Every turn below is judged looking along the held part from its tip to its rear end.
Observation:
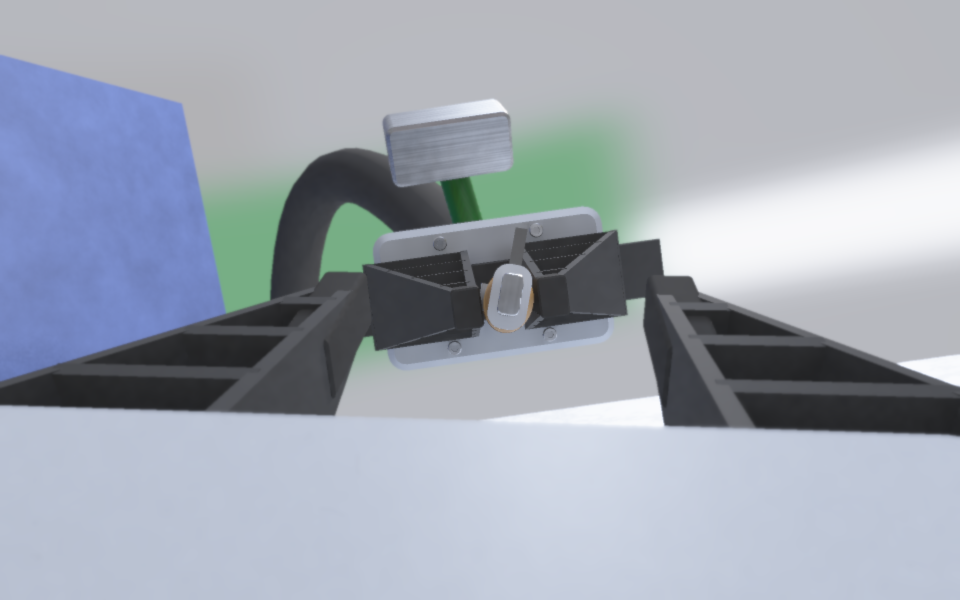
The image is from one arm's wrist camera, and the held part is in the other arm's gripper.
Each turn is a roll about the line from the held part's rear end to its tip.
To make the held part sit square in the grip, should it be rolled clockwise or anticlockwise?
anticlockwise

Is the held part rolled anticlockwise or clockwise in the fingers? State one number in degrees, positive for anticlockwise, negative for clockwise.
-18
